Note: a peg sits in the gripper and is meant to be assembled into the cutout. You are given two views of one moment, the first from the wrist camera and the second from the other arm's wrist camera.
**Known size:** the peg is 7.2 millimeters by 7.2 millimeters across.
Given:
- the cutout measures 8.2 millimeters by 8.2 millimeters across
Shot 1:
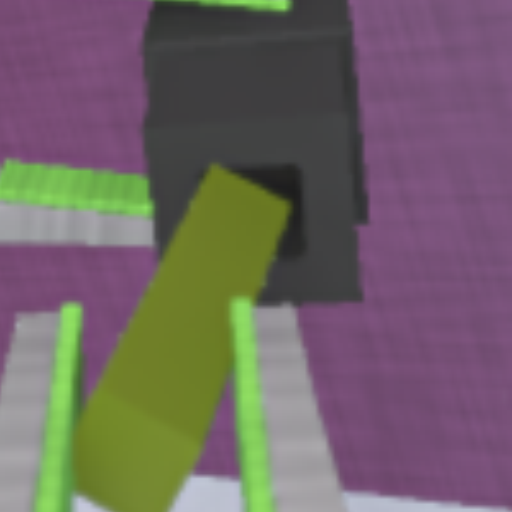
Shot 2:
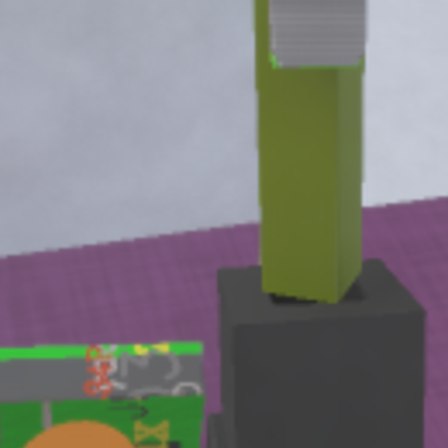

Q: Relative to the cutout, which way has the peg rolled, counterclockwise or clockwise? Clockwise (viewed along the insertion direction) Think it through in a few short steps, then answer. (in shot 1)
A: Across its leading end, its midline runs from [194, 199] to [273, 241]
Matched to the cutout, that would run from [190, 219] to [277, 220]
So it's rolled about 30° clockwise
Final answer: clockwise
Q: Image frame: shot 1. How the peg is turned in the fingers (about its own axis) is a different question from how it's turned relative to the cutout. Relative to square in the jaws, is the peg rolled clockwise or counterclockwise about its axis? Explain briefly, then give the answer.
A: Across its leading end, its midline runs from [194, 199] to [273, 241]
Square in the fingers, that would run from [190, 216] to [277, 223]
So it's rolled about 26° clockwise
Final answer: clockwise
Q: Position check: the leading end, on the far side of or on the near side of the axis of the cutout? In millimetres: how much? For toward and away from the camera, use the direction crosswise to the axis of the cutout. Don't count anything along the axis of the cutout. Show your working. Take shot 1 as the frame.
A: Shot 1: leading end at [233, 220], cutout at [253, 215]
Shot 2: leading end at [312, 279], cutout at [314, 288]
Let g be the gap along the axis, d the offset away from shot 1's camera, and s the offset to the right in shot 1
s ≈ -1.6 mm
In shot 1 it looks 0.4 mm out along the axis: 0.44 g + 0.9 d + 0.01 s = 0.4
In shot 2 it looks 0.8 mm out along the axis: 0.95 g + 0.01 d + 0.31 s = 0.8
Solving: g = 1.4 mm, d = -0.2 mm
Final answer: 0.2 mm to the near side
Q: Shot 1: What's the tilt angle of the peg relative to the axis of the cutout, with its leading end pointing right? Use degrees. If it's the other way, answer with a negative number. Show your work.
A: Leading end at [233, 220]
30 mm back along its center line: [136, 439]
If it were straight, that would be at [218, 450]
The difference has a component of 82.8 px left
At about 16.57 px/mm, that's 82.8 / 16.57 = 5.0 mm
Its back end leans asin(5.0 / 30) = 10° that way, so its leading end points right
Final answer: +10
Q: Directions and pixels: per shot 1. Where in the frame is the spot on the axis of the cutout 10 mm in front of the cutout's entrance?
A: [251, 277]
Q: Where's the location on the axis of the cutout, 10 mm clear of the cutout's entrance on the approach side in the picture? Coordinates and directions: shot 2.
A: [313, 182]
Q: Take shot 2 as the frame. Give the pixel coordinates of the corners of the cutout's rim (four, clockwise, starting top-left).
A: [264, 277], [348, 272], [367, 299], [276, 305]
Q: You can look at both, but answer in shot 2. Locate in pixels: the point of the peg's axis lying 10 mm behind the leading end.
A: [311, 176]
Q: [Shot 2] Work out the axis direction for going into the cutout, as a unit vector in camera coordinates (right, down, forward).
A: [0.00, 0.97, 0.23]
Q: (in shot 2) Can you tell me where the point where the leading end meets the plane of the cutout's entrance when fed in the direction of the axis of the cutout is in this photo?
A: [312, 293]
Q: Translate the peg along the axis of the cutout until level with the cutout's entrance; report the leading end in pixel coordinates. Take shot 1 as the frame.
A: [234, 212]
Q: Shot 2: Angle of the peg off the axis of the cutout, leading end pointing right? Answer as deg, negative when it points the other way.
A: 0
